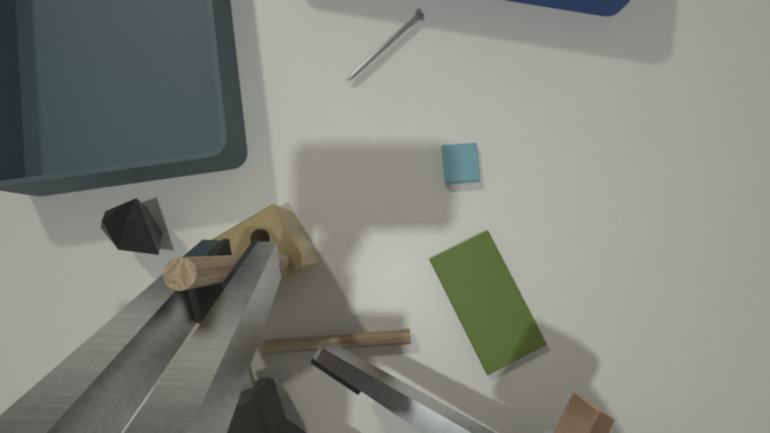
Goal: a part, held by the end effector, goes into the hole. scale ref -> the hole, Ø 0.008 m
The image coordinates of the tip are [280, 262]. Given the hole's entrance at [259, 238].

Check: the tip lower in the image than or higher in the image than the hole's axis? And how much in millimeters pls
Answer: Lower, 9.4 mm
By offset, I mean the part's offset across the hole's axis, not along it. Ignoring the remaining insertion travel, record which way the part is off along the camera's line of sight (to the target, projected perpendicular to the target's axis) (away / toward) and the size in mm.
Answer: Toward, 9.3 mm
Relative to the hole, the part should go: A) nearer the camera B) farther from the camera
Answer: B
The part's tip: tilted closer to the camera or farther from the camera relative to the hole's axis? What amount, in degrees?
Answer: 0.0 deg
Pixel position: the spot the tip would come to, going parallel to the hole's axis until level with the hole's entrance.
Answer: [282, 261]
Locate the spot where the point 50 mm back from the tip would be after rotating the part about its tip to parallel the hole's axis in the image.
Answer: [222, 268]
